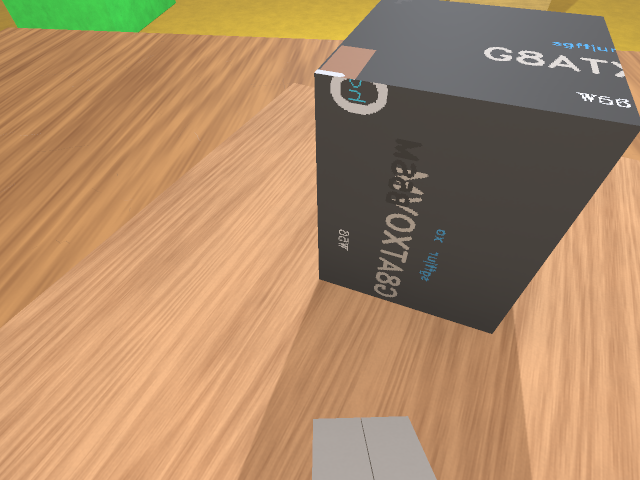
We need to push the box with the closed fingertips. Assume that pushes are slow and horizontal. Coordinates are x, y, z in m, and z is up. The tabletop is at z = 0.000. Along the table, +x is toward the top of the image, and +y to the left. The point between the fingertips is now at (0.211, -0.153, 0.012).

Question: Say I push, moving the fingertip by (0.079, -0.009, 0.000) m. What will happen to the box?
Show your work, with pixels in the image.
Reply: The push goes from (360, 445) to (367, 228).
In the image, it goes mostly up.
The center of mass is at (439, 167). Projected to the push's height, it's at (423, 224).
The push's line passes left of the center of mass.
Pushing up, left of the center of mass, turns it clockwise.
Answer: It slides, and turns clockwise by about 20° (seen from above).
